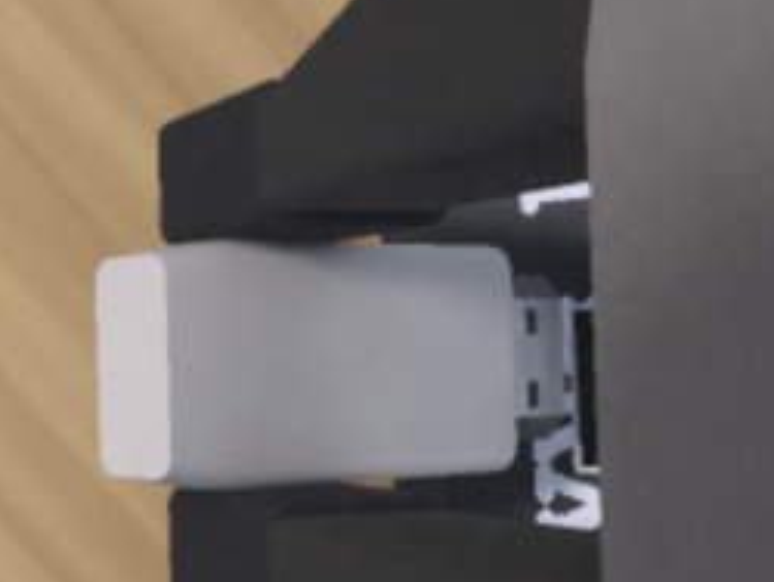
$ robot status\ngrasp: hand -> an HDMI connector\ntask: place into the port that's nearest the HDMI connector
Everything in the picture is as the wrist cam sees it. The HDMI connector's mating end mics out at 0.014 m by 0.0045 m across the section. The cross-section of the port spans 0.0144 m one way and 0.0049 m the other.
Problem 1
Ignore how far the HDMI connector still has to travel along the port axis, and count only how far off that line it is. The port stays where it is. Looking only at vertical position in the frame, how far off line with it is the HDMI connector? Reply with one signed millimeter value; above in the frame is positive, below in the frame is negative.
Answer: +3 mm

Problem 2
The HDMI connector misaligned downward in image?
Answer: No

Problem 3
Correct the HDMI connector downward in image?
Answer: Yes

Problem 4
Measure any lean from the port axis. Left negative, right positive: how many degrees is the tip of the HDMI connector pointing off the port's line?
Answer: 22°

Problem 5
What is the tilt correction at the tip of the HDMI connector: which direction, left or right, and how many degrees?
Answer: Left, 22°

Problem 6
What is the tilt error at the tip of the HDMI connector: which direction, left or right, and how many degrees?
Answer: Right, 22°

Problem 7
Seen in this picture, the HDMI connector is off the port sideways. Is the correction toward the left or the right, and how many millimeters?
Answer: Toward the right, 3 mm

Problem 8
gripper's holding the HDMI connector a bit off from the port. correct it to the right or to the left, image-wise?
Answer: to the right
